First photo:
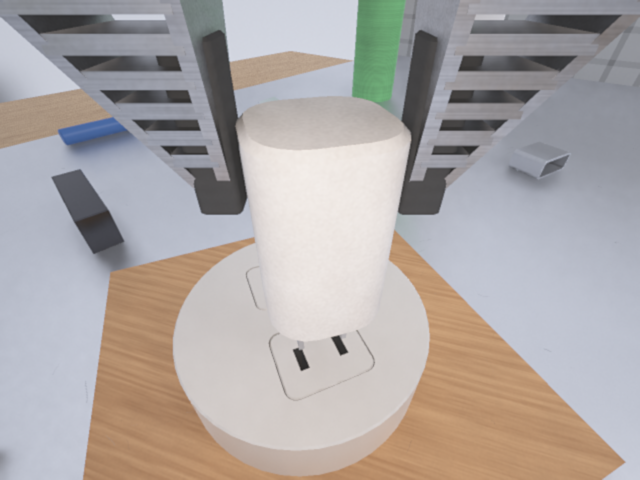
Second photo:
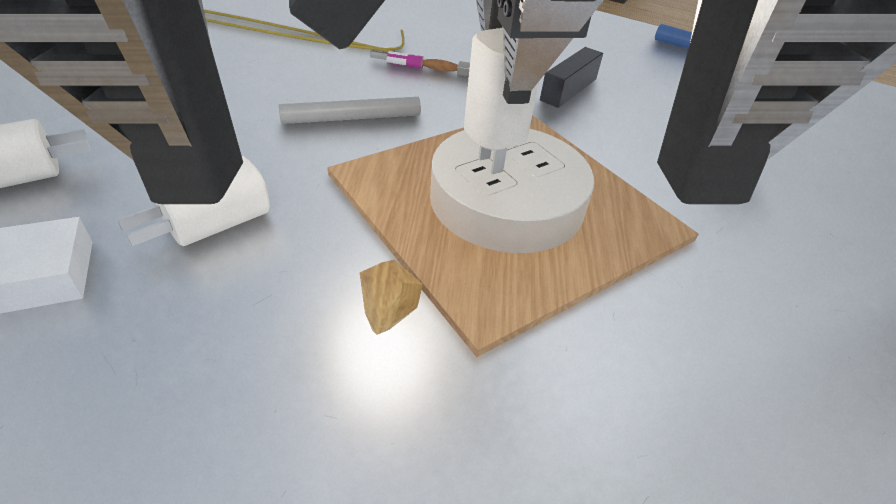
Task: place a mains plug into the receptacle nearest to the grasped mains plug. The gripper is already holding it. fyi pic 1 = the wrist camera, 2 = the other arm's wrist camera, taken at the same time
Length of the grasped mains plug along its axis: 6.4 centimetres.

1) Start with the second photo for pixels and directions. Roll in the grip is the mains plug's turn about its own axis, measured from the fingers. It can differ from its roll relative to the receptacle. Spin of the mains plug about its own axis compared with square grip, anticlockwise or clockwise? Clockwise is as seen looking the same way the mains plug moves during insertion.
Anticlockwise
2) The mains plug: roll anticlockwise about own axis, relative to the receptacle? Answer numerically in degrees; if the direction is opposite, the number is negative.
-7
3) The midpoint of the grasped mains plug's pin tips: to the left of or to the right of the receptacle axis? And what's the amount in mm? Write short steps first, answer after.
Tip at [490, 165], receptacle at [486, 175]
Gap along the axis ≈ 5.8 mm
Pushed straight in, it lands at [489, 175]
Its miss has a component of 2.9 px to the right
Scale that way ≈ 1.96 px/mm
Offset = 2.9 / 1.96 = 1.5 mm
Answer: 1.5 mm right
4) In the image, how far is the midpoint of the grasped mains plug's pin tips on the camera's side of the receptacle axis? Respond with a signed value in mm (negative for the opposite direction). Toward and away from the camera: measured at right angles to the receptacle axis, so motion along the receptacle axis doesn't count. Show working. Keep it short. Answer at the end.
The second photo: tip at [490, 165], receptacle at [486, 175]
The first photo: tip at [320, 335], receptacle at [320, 351]
Let g be the gap along the axis, d the offset away from the second photo's camera, and s the offset to the right in the second photo
s ≈ 1.5 mm
In the second photo it looks 5.1 mm out along the axis: 0.82 g + 0.58 d = 5.1
In the first photo it looks -0.1 mm across the axis (right is positive): -0.95 d + 0.32 s = -0.1
Solving: g = 5.8 mm, d = 0.6 mm
Answer: -0.6
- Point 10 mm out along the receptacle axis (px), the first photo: [320, 331]
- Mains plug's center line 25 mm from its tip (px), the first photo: [320, 277]
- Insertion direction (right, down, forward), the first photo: [0.00, 0.77, 0.63]
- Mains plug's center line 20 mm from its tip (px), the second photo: [495, 131]
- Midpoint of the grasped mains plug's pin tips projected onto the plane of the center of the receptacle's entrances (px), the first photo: [320, 346]
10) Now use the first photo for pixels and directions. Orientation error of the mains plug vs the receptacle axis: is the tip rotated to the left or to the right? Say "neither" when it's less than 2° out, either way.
neither
